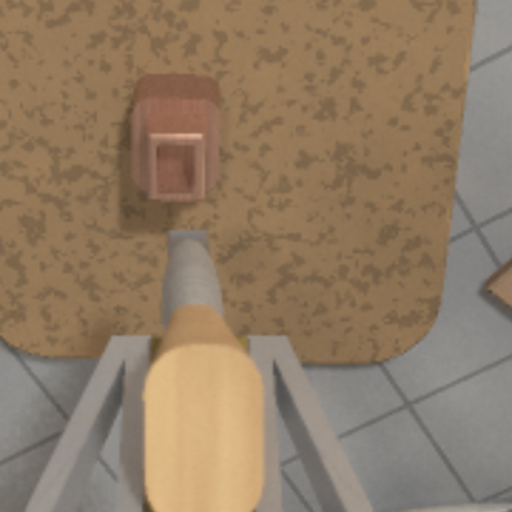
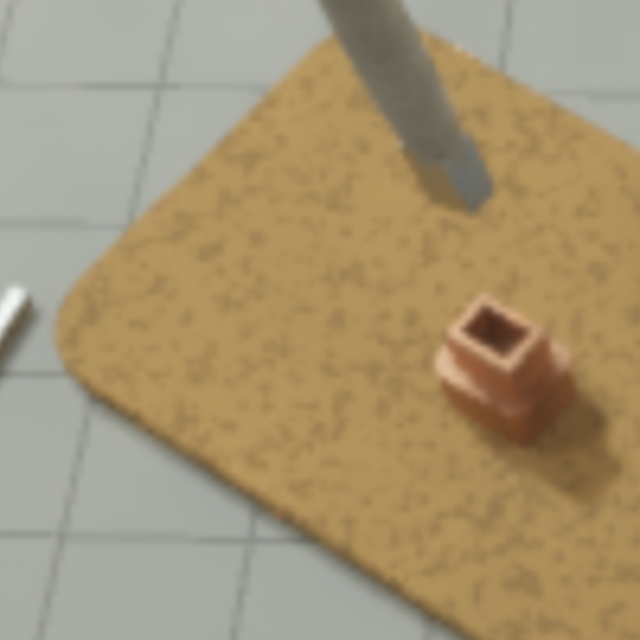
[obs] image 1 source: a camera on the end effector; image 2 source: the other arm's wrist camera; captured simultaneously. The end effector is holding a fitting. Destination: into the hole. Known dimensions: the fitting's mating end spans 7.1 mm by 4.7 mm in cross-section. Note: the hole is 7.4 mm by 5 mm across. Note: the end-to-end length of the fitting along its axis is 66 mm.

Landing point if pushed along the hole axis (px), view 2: [496, 317]
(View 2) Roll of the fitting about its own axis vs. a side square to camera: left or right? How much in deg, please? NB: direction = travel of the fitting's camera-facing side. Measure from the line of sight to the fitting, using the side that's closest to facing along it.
Hard to tell from this view: somewhere between 24 degrees right and 55 degrees right. A closer look or another angle would help.
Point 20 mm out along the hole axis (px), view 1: [173, 249]
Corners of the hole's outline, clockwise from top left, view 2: [483, 302], [532, 331], [506, 360], [457, 331]
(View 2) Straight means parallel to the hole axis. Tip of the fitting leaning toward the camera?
Yes
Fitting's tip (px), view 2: [464, 196]
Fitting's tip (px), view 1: [187, 258]
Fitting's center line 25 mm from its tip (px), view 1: [192, 312]
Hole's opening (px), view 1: [175, 169]
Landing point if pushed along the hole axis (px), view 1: [188, 162]
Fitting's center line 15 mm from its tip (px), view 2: [408, 92]
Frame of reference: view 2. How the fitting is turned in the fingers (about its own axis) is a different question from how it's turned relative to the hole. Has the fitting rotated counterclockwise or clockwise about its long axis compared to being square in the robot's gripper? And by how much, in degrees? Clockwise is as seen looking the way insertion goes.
0 degrees
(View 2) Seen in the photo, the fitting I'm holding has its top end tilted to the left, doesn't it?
Yes
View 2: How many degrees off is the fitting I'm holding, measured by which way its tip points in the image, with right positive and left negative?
11°
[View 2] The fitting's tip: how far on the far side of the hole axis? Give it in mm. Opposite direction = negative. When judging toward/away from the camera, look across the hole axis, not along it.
1.9
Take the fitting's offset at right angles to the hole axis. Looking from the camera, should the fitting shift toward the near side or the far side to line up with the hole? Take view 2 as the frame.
Near side
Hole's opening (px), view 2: [495, 331]
